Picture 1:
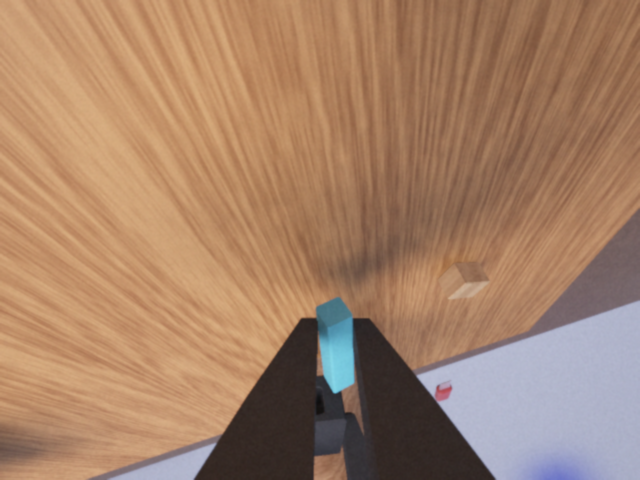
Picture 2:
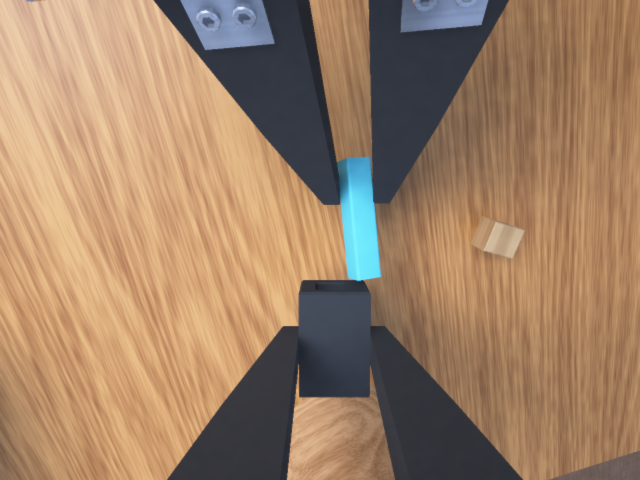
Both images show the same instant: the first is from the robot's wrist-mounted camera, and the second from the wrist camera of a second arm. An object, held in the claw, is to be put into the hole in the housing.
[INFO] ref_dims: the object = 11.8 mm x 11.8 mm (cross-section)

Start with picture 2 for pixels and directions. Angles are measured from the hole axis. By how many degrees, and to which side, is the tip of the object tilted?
6° to the right

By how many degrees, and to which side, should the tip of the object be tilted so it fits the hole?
6° to the left

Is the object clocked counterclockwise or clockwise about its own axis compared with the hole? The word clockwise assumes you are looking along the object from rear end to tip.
counterclockwise

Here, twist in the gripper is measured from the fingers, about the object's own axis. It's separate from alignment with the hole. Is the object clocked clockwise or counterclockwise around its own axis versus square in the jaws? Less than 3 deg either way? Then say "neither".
counterclockwise

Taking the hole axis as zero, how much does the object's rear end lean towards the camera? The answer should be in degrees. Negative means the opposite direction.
-3

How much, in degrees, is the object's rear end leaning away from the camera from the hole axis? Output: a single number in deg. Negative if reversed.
3

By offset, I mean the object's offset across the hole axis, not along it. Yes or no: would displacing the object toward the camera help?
Yes

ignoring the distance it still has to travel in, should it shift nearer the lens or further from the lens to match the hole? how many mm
nearer the lens, 10.0 mm

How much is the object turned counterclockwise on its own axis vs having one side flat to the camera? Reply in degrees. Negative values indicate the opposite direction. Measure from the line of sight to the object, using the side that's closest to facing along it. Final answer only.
26

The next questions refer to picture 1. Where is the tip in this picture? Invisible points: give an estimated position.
[339, 378]

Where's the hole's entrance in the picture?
[310, 401]

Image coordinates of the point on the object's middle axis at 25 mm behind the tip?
[336, 349]

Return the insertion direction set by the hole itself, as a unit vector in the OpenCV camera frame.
[-0.03, 0.74, 0.68]

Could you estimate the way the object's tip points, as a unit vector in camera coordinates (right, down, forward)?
[0.07, 0.76, 0.64]

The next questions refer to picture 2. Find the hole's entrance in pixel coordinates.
[331, 286]

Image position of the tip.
[364, 276]

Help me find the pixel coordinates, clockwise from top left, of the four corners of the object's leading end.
[347, 277], [369, 273], [382, 276], [358, 280]

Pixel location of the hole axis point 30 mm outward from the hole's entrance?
[331, 216]

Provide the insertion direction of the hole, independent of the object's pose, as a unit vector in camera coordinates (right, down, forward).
[0.00, 0.99, 0.11]

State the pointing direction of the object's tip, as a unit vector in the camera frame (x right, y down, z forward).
[0.10, 0.99, 0.05]

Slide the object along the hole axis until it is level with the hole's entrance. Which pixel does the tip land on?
[364, 281]

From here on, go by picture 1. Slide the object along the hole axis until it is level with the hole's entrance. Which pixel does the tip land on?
[338, 380]
